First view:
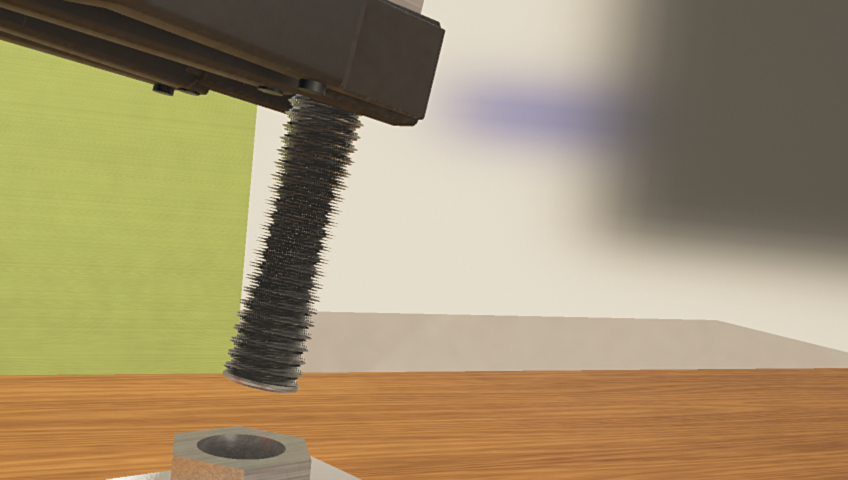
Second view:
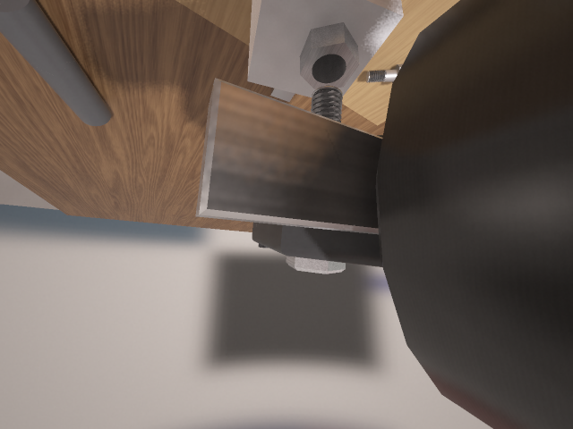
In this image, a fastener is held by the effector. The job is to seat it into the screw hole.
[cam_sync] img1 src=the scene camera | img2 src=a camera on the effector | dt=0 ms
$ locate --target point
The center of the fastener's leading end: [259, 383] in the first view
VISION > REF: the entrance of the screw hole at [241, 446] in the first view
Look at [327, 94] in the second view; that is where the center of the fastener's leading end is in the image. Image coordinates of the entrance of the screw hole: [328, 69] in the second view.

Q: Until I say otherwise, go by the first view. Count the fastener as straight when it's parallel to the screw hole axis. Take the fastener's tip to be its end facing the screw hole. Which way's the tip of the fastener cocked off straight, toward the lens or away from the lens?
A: Toward

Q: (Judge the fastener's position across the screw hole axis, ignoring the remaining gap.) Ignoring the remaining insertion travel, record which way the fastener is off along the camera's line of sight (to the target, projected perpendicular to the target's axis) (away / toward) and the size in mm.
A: Away, 2 mm

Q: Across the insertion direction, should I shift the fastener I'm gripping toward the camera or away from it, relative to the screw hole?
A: I should shift it toward the camera.

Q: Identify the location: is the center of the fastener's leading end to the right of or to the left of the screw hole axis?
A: right

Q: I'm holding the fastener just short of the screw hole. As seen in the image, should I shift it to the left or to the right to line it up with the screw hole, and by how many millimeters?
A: To the left, 3 mm

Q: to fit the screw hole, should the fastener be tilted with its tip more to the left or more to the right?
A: right
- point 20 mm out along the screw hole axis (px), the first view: [250, 346]
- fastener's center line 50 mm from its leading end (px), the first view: [319, 139]
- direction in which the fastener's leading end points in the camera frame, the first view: [-0.23, 0.97, -0.02]
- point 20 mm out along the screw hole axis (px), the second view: [330, 103]
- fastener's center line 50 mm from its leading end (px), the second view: [320, 190]
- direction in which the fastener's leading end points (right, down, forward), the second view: [0.08, -0.99, 0.08]
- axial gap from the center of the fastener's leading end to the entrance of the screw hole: 12 mm
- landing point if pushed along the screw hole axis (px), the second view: [326, 75]
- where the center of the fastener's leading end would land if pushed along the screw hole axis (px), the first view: [254, 443]
